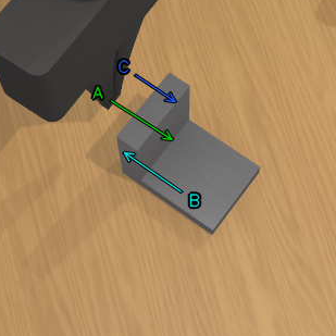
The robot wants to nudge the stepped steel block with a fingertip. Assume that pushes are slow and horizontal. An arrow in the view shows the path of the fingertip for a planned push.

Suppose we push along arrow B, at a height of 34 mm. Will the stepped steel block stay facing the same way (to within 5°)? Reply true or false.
false
